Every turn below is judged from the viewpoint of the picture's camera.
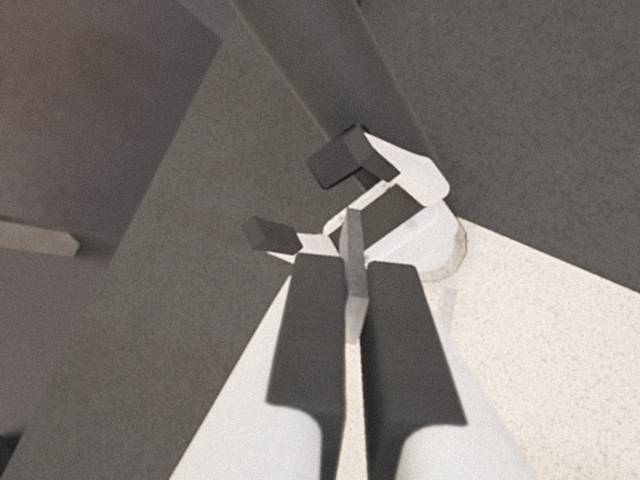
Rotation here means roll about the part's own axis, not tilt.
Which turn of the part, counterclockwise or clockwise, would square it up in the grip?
Counterclockwise
